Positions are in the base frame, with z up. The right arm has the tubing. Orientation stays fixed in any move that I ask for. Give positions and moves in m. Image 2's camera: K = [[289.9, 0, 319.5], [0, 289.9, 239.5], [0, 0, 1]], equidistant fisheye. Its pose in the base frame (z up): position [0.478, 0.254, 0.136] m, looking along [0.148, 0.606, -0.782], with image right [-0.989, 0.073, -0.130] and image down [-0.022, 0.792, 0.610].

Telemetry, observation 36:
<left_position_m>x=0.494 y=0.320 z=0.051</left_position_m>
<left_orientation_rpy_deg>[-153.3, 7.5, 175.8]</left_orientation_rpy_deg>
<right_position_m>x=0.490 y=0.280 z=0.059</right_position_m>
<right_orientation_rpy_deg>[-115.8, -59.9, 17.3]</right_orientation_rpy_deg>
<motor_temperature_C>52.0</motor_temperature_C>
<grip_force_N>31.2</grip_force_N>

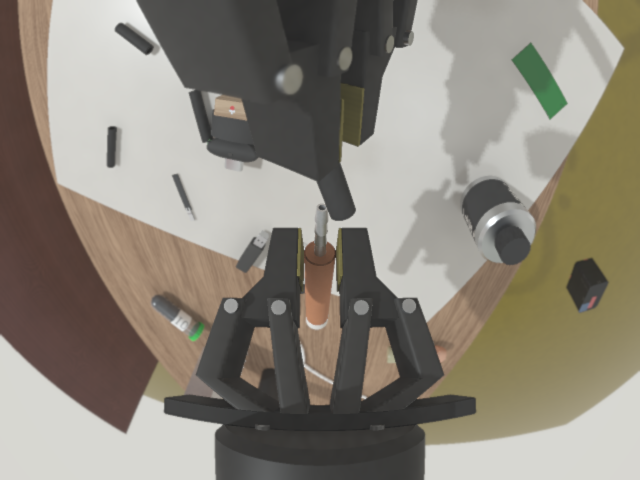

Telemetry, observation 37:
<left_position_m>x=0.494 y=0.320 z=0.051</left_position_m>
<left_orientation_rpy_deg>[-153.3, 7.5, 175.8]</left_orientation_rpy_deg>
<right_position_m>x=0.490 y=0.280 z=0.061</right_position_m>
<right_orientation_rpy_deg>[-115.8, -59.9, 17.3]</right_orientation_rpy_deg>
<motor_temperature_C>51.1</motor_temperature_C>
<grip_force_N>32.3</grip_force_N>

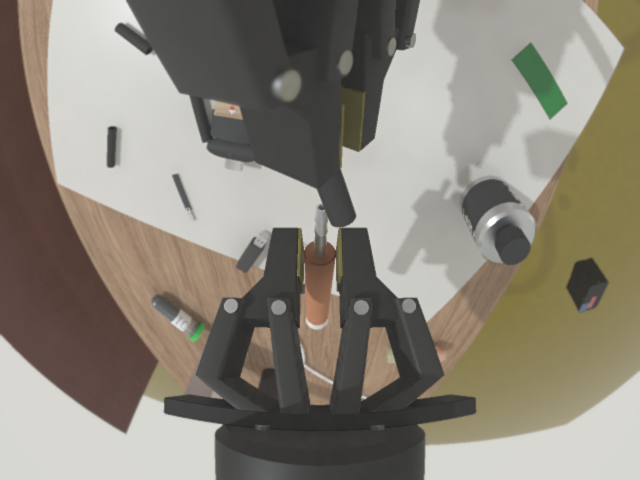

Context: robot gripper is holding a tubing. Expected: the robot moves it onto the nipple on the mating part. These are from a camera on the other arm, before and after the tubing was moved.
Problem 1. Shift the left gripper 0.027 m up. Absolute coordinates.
x=0.494 y=0.320 z=0.078
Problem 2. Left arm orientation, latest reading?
[-153.3, 7.5, 175.8]
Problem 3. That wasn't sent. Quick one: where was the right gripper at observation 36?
x=0.490 y=0.280 z=0.059
